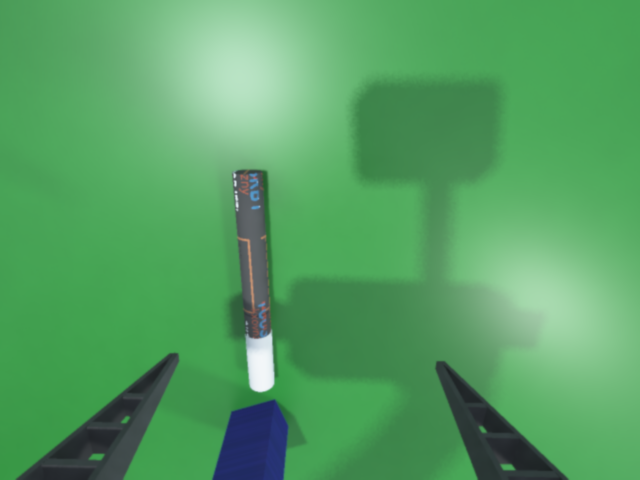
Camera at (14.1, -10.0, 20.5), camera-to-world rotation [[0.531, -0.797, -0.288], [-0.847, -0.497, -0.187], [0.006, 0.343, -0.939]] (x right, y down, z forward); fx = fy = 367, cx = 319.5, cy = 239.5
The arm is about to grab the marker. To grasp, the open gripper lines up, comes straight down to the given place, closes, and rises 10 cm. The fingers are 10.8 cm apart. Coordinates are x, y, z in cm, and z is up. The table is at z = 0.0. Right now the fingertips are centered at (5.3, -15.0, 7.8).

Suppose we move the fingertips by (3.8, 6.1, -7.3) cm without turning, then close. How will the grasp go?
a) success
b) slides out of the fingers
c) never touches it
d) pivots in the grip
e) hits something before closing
a
